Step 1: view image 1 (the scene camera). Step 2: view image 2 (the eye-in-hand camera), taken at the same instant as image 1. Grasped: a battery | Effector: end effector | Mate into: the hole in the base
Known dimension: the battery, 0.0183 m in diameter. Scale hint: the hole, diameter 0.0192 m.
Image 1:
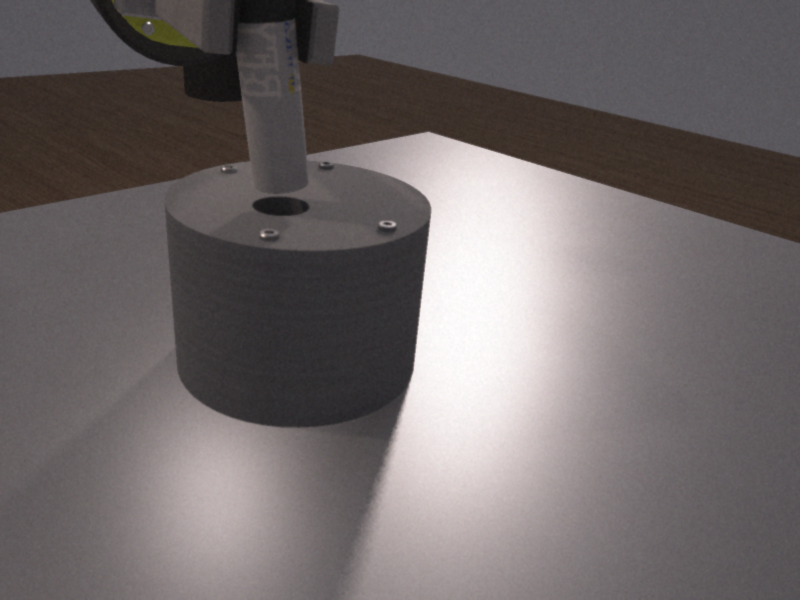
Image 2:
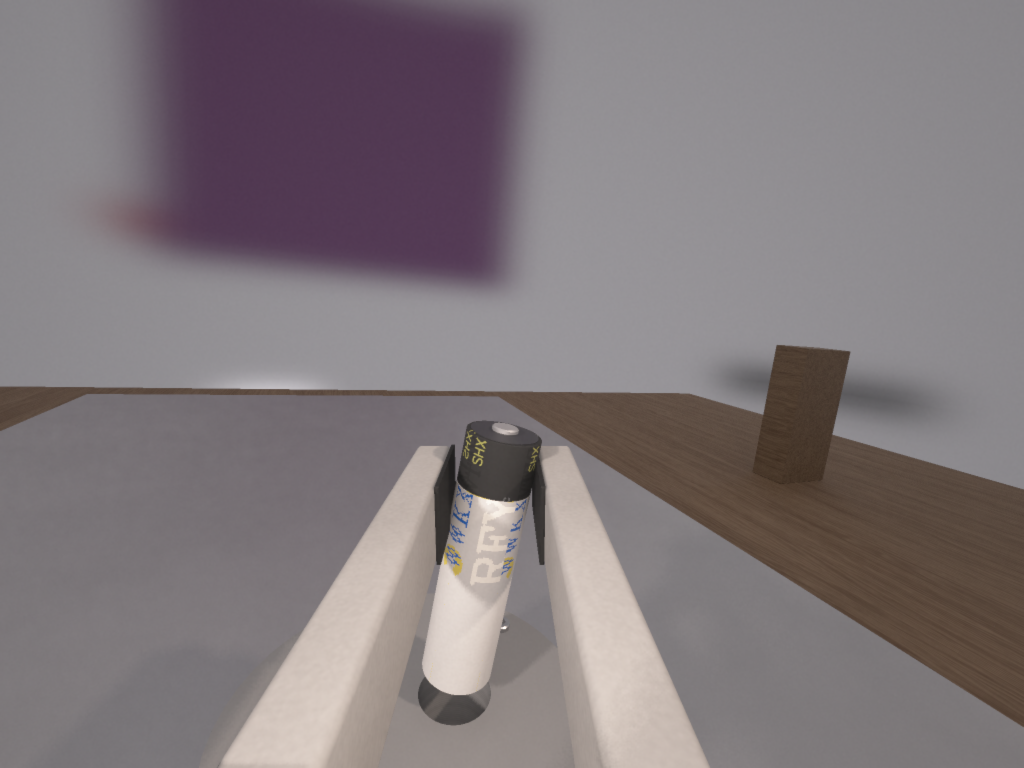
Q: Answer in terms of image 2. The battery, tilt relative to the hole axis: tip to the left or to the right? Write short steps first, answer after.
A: Tip at (456, 666)
50 mm back along its center line: (492, 490)
If it were straight, that would be at (470, 486)
The difference has a component of 22.6 px to the right
At about 4.11 px/mm, that's 22.6 / 4.11 = 5.5 mm
Its top leans asin(5.5 / 50) = 6° that way, so its tip points to the left
Final answer: Left
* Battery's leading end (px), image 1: (281, 184)
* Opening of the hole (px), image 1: (281, 205)
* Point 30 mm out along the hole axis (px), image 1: (281, 116)
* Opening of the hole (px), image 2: (454, 691)
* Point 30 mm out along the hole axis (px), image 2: (462, 589)
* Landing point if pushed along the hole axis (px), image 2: (454, 690)
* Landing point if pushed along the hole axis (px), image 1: (281, 206)
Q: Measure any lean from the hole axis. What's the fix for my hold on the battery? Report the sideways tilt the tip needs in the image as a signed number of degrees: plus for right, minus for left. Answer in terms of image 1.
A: -6°
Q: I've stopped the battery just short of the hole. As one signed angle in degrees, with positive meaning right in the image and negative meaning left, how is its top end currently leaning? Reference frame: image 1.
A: -6°
